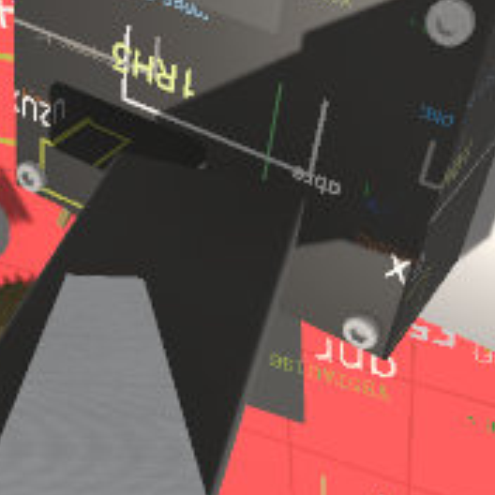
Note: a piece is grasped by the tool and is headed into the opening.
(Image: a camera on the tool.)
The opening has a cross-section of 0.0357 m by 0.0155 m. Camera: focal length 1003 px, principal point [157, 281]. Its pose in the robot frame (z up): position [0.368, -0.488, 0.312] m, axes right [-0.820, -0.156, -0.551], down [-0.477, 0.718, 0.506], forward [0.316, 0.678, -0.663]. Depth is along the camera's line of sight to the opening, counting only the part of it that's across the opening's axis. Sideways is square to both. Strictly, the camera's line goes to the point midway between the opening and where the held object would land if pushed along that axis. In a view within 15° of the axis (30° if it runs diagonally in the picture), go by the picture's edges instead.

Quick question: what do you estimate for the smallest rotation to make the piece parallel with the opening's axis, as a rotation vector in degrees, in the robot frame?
[-4, 17, 0]
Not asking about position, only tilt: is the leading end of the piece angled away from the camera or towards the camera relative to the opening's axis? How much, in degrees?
Away, 12°
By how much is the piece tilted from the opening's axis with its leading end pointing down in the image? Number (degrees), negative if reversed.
-12
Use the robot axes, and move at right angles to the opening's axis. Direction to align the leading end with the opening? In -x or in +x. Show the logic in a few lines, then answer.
Move down in the image ≈ -17.6 mm, along [-0.86, 0.52, 0.00]
Move away from the camera ≈ 13.7 mm, along [0.52, 0.86, 0.00]
x: -17.6 × -0.86 + 13.7 × 0.52 = 22.3 mm
=> +x
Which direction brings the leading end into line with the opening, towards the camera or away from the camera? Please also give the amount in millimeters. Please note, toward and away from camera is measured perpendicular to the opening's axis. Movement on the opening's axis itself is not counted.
Away, 13.7 mm
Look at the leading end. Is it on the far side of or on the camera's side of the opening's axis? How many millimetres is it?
Camera's side, 13.7 mm
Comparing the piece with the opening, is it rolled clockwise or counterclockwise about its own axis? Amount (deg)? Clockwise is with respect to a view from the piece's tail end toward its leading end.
Counterclockwise, 1°
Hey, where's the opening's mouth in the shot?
[124, 145]
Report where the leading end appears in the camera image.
[204, 204]
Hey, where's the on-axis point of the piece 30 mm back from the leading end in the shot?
[157, 305]
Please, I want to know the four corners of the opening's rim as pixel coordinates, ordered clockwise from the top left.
[50, 77], [208, 144], [199, 214], [49, 146]
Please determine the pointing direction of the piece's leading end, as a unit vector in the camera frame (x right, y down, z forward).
[0.28, -0.58, 0.77]
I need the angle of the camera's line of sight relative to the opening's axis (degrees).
45°
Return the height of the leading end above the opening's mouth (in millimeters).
7.1 mm
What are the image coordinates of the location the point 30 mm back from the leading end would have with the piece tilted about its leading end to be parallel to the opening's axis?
[104, 292]
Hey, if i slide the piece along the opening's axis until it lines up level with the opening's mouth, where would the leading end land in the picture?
[224, 187]
